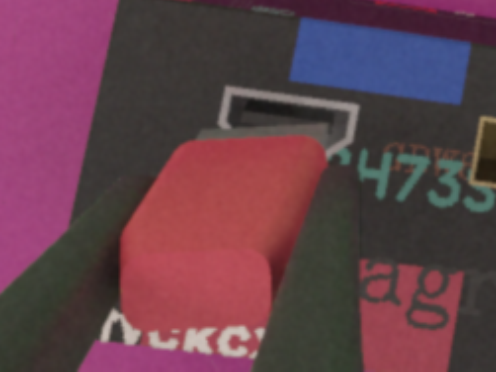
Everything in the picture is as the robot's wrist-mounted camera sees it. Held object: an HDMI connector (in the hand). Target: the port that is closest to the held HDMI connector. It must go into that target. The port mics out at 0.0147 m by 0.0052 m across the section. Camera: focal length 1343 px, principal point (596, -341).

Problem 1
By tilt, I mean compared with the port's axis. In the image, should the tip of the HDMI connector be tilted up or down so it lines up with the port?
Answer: down
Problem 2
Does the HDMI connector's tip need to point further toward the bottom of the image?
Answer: Yes
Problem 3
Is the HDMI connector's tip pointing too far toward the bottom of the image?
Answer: No
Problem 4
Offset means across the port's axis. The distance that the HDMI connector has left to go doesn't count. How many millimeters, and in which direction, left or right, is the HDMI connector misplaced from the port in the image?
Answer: 2 mm, left
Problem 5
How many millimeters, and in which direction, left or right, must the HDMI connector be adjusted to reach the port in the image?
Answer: 2 mm, right
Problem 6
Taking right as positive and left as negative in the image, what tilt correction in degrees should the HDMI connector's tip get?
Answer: -6.3°
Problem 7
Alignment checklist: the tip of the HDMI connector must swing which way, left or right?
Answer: left
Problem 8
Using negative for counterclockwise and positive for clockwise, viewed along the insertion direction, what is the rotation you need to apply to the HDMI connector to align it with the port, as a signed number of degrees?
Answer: +12.1°
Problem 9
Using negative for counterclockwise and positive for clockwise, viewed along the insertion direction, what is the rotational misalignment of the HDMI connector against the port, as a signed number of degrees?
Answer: -12.1°
